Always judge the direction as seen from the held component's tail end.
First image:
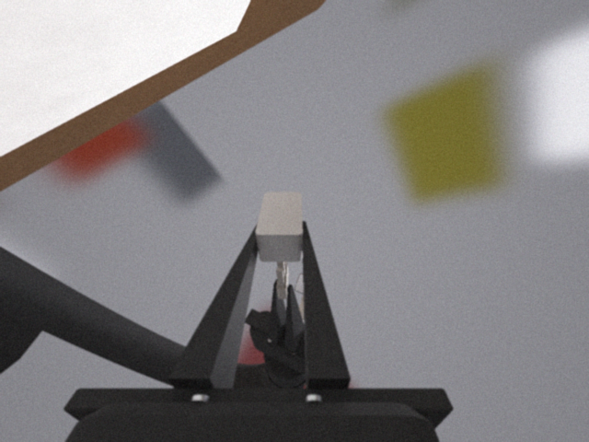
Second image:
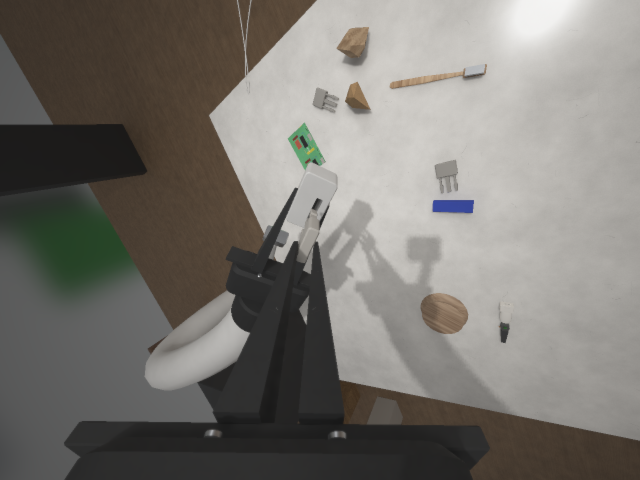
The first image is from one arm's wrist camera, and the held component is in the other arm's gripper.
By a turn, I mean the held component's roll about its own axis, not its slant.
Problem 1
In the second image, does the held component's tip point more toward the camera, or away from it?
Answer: away
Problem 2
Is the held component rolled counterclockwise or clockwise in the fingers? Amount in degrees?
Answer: clockwise, 23°
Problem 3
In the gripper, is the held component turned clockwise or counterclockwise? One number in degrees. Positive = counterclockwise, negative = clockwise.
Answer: -23
